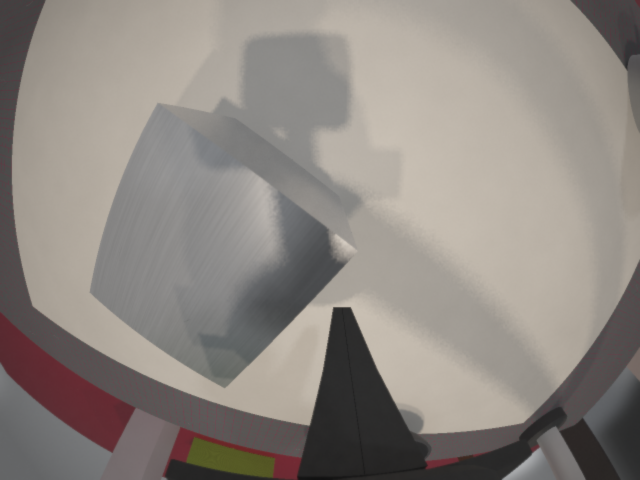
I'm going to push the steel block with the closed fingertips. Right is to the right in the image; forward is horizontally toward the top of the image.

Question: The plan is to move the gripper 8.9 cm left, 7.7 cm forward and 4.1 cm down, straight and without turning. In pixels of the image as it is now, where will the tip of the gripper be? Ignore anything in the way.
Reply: (171, 143)

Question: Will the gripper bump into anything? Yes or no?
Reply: Yes
